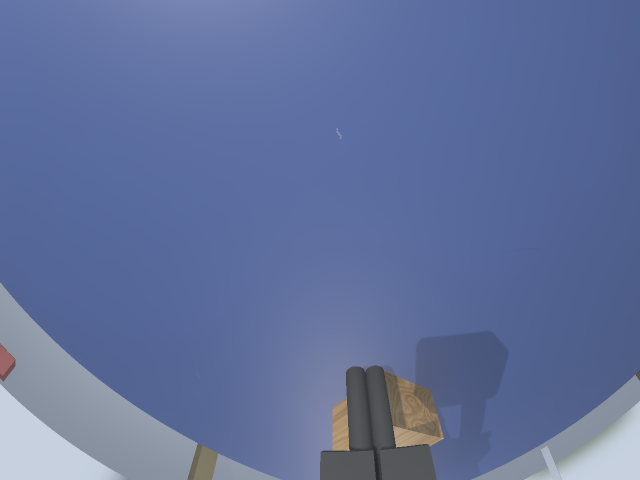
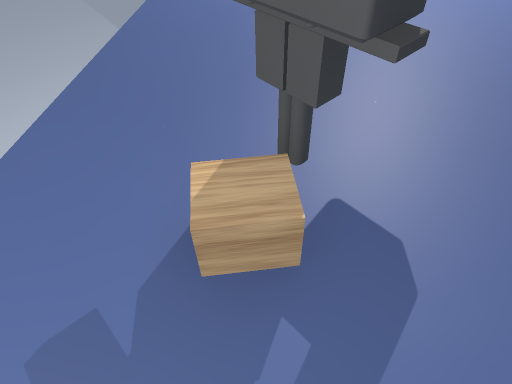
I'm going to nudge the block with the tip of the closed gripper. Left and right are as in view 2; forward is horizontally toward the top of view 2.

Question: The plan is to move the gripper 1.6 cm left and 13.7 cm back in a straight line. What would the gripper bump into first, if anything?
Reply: The block
